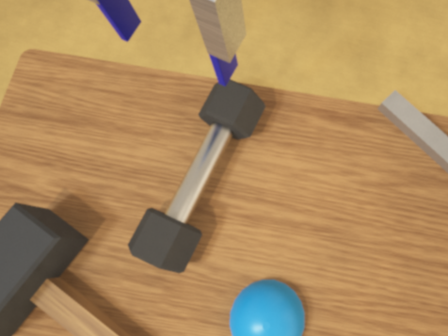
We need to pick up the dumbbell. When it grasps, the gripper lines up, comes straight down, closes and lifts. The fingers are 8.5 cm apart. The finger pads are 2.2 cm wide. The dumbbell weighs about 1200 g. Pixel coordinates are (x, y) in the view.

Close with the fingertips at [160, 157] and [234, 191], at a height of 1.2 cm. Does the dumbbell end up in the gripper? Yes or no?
Yes
